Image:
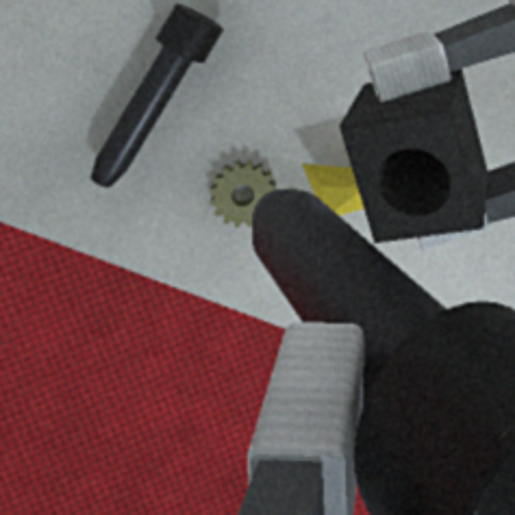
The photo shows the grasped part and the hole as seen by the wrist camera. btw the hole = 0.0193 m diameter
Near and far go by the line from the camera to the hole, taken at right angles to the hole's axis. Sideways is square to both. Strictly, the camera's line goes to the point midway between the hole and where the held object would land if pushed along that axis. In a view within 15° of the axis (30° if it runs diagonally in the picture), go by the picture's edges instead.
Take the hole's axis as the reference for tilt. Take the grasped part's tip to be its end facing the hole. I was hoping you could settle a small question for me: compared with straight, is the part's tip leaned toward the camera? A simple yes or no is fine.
No
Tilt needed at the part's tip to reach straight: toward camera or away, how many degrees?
Toward, 29°
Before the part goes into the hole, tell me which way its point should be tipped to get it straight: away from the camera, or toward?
Toward
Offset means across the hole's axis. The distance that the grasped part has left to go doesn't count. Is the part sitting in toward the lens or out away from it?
out
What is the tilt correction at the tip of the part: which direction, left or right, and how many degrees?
Right, 28°
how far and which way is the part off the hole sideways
28 mm left
